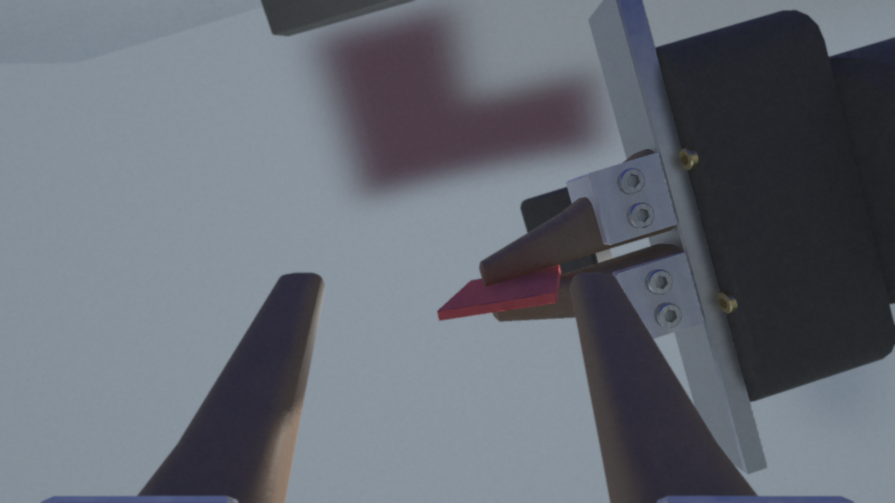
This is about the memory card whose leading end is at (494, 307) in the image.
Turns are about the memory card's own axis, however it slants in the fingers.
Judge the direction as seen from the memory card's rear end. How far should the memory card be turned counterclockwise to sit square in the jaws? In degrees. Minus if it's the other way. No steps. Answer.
-4
